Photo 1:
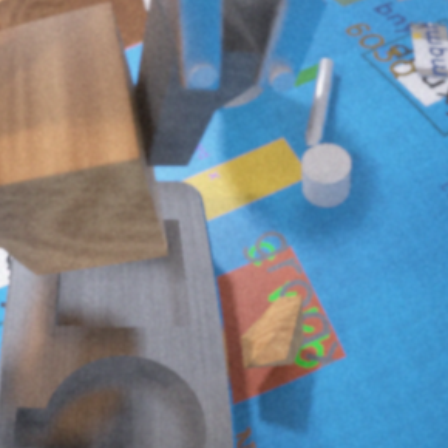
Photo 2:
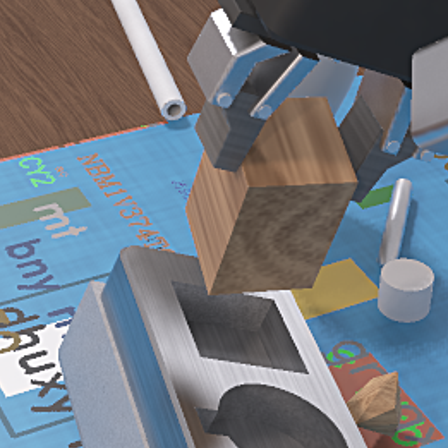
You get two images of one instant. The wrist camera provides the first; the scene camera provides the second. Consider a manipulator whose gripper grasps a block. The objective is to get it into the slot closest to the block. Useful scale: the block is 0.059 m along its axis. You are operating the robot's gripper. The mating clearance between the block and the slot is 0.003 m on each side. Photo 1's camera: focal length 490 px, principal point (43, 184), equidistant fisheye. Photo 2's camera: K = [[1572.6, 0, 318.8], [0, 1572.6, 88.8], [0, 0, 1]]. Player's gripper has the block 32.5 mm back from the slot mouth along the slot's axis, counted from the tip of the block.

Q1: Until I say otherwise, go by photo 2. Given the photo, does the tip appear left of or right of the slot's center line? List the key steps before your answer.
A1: Tip at (247, 248), slot at (239, 326)
Gap along the axis ≈ 32.5 mm
Pushed straight in, it lands at (212, 318)
Its miss has a component of 27.4 px left
Scale that way ≈ 2.71 px/mm
Offset = 27.4 / 2.71 = 10.1 mm
Answer: left
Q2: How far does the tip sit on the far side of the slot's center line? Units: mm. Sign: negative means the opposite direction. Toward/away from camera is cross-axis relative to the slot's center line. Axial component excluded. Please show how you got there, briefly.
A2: Photo 2: tip at (247, 248), slot at (239, 326)
Photo 1: tip at (95, 204), slot at (122, 269)
Let g be the gap along the axis, d the offset away from photo 2's camera, and s the offset to the right in photo 2
s ≈ -10.1 mm
In photo 2 it looks 26.2 mm out along the axis: 0.86 g + 0.5 d = 26.2
In photo 1 it looks 17.9 mm out along the axis: 0.54 g + 0.78 d - 0.32 s = 17.9
Solving: g = 32.7 mm, d = -3.8 mm
Answer: -3.8
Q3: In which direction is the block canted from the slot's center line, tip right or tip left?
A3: right
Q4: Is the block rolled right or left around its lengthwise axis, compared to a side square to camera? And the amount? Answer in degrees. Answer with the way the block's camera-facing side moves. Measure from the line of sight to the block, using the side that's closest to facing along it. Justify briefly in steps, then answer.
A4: Across its tip, its midline runs from (196, 251) to (297, 245)
Square to the camera, that would run from (197, 229) to (297, 267)
So it's rolled about 31° right
Answer: 31° right
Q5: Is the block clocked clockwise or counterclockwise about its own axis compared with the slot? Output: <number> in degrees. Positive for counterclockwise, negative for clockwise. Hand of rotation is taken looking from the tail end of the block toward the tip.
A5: 4
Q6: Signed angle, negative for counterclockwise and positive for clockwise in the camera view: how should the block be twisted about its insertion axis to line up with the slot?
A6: 4°
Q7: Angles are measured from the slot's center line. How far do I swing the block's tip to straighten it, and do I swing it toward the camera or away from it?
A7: 22°, toward the camera
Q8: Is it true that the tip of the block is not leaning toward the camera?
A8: Yes
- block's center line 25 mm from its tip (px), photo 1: (73, 167)
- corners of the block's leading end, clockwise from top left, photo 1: (31, 160), (148, 137), (168, 255), (36, 275)
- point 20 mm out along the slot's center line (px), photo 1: (127, 235)
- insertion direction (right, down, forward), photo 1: [0.05, 0.67, 0.74]
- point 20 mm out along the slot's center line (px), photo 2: (260, 284)
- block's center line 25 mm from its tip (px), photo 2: (264, 204)
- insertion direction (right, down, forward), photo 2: [-0.42, 0.83, 0.36]
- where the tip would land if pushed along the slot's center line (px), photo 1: (92, 263)
